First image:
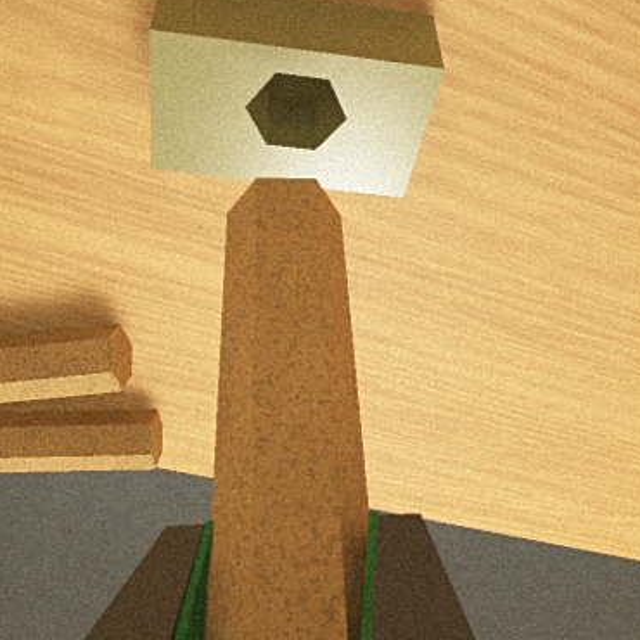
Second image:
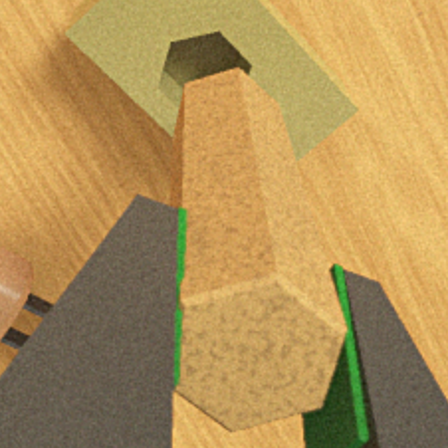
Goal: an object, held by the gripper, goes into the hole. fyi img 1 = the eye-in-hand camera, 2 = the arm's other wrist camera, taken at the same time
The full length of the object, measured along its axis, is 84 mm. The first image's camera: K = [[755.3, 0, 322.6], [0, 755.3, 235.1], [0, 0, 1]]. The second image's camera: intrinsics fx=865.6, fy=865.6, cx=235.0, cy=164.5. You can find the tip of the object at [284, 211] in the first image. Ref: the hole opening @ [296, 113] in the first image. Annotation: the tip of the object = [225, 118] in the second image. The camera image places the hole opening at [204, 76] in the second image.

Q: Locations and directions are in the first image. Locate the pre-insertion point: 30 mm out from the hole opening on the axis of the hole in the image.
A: [293, 207]
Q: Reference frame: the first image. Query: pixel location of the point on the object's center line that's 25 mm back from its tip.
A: [286, 312]
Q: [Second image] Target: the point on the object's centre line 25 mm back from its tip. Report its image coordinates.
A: [230, 164]
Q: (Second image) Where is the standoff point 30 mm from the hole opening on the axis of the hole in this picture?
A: [211, 123]
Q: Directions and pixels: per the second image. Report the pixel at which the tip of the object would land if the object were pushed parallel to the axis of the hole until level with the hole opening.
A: [217, 73]
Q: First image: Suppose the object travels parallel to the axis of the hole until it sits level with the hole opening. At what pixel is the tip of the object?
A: [288, 121]
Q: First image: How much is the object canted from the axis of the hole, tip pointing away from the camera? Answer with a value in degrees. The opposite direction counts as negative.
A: 0
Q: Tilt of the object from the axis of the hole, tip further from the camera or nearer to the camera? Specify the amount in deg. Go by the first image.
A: 0°
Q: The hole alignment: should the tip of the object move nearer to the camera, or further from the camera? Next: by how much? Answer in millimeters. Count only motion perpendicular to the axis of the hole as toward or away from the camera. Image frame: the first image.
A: 2.5 mm nearer
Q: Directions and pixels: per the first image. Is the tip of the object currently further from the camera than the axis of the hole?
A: Yes
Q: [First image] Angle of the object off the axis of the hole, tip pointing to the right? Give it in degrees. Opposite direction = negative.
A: -3
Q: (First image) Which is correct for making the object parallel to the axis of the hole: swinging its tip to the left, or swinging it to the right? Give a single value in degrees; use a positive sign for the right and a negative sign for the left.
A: 3
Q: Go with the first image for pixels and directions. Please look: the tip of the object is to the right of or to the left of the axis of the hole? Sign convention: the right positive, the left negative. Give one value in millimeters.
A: -1.8
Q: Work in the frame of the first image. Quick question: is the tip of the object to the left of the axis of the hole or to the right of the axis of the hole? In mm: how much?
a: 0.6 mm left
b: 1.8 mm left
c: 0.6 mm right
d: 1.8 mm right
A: b
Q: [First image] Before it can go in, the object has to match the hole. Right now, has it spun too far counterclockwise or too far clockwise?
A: counterclockwise
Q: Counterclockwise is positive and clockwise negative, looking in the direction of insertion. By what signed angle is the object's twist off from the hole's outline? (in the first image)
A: +4°
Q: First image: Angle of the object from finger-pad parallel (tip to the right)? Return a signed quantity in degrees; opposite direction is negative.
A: -5
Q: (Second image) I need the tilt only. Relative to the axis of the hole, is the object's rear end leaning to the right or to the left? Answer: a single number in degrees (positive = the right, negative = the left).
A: -1
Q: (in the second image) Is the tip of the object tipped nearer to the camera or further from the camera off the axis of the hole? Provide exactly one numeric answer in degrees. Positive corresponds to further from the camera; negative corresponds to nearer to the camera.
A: 2
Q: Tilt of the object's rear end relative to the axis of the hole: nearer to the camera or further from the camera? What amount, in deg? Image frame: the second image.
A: 2° nearer
